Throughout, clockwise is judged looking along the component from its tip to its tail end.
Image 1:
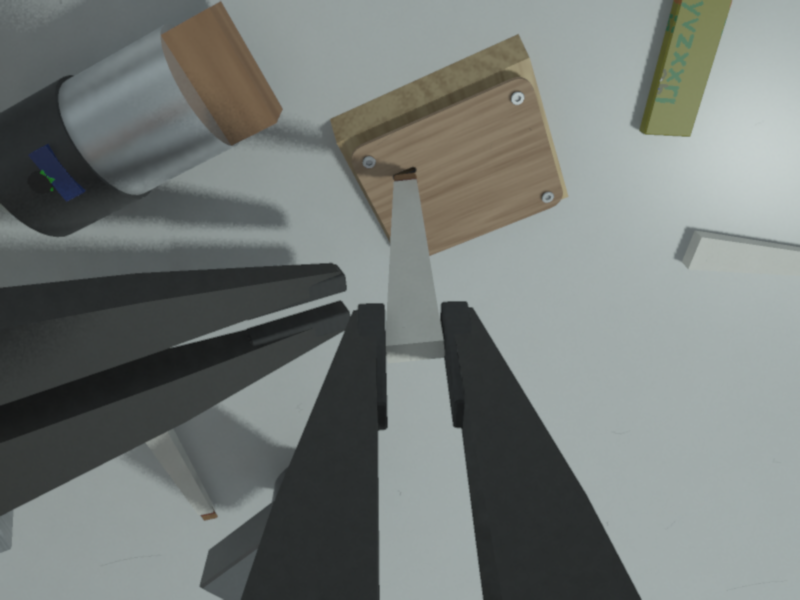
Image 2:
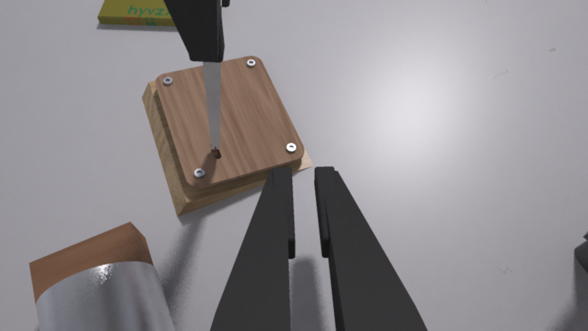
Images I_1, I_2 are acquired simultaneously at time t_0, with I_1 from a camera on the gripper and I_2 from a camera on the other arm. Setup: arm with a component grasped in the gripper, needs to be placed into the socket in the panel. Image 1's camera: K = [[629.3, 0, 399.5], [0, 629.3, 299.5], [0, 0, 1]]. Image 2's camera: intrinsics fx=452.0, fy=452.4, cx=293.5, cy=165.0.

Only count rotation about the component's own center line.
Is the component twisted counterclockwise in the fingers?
no
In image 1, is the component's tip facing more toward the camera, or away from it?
away
